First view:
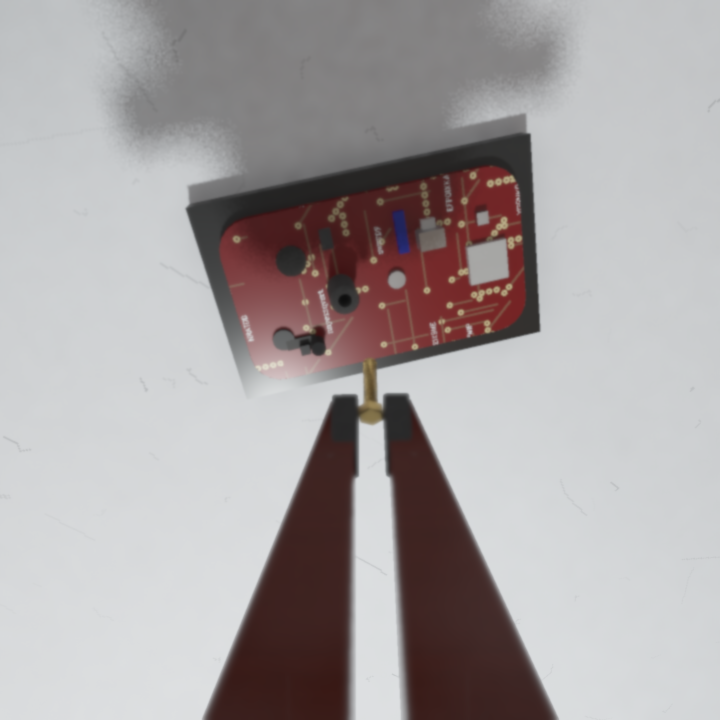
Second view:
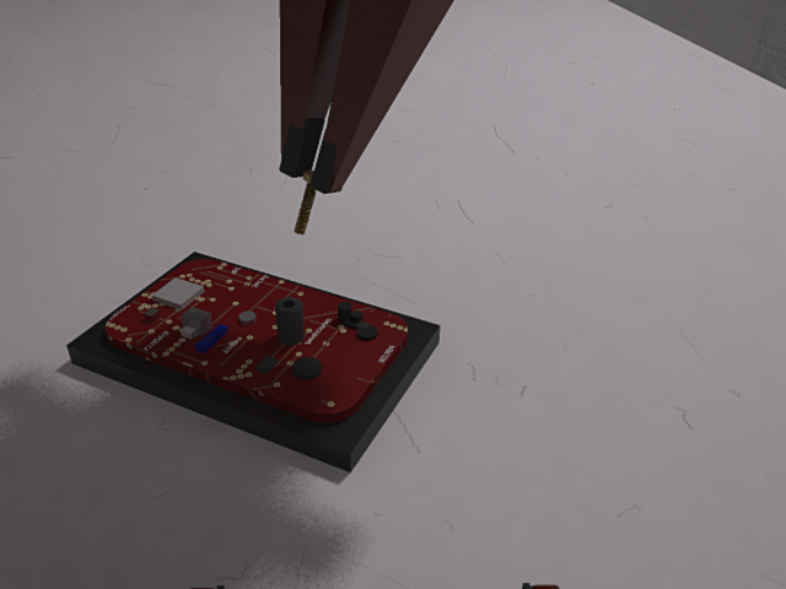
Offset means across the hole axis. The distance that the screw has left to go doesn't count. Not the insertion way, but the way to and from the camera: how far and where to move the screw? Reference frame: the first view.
10 mm closer to the camera

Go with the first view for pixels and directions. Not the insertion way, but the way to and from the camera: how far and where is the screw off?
10 mm too far from the camera

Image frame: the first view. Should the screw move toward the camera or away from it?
toward

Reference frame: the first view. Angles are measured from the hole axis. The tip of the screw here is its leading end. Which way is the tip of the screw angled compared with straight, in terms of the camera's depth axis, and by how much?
Toward the camera, 15°

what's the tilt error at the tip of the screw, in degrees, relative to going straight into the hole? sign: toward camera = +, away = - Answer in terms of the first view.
+15°

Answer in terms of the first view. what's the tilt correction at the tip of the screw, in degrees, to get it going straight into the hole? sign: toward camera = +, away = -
-15°

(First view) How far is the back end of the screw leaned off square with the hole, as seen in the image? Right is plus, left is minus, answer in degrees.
-12°

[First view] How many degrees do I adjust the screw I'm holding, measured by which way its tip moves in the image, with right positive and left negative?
-12°

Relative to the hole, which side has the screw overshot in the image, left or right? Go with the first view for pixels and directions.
Right
